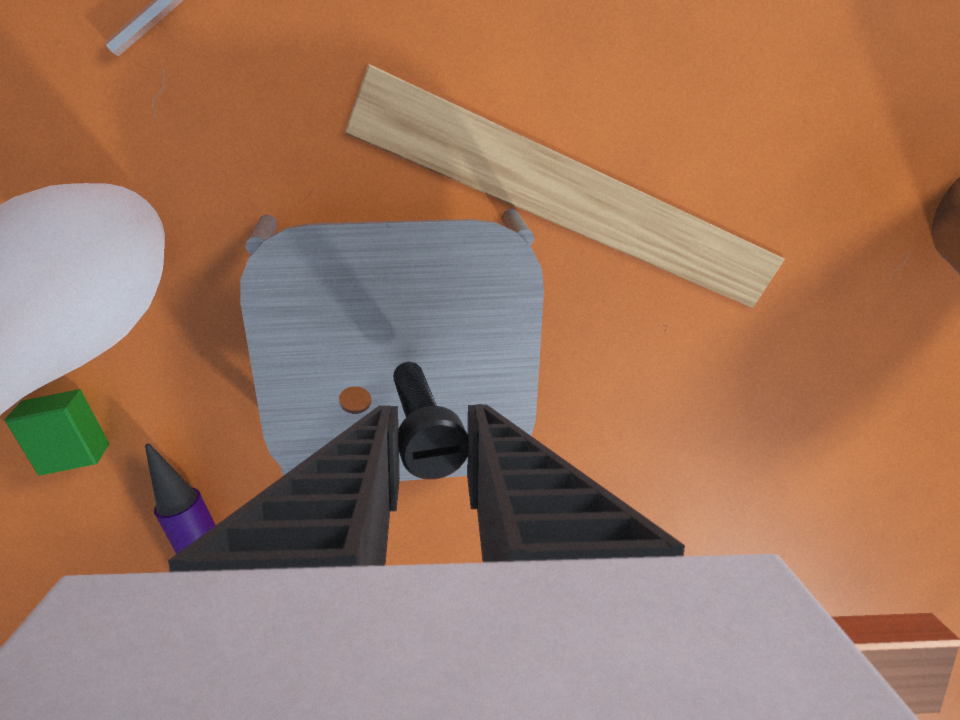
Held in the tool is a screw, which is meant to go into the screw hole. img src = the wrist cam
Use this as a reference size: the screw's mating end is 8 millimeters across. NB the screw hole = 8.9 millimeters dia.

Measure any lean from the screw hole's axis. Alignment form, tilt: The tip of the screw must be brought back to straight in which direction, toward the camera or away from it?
The tip must be brought back 2° toward the camera.

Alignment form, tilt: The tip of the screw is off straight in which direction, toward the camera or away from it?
The tip is off straight by 2° away from the camera.

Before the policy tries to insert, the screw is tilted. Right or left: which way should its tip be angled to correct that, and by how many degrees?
Right, 7 degrees

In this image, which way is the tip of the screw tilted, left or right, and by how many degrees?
Left, 7 degrees

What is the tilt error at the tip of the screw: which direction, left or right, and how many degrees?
Left, 7°

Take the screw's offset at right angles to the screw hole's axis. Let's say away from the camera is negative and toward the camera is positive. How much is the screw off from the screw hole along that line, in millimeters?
+11.0 mm

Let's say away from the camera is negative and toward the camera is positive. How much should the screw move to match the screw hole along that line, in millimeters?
-11.0 mm

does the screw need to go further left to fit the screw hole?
yes

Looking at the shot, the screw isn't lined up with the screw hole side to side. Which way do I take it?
Left
